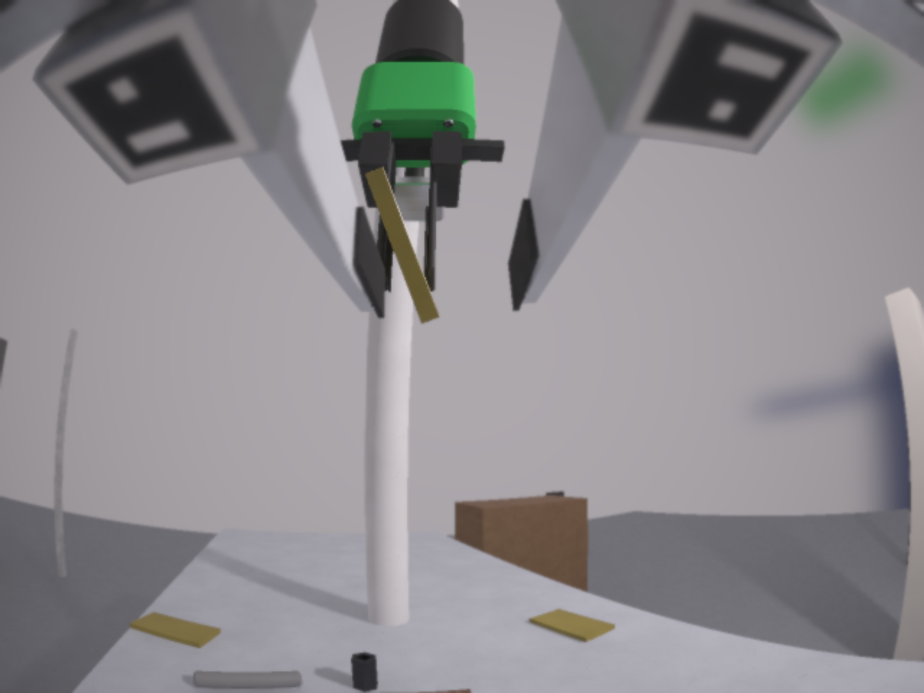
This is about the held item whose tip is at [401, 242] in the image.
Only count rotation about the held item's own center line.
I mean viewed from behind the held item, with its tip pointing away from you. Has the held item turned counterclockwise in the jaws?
no
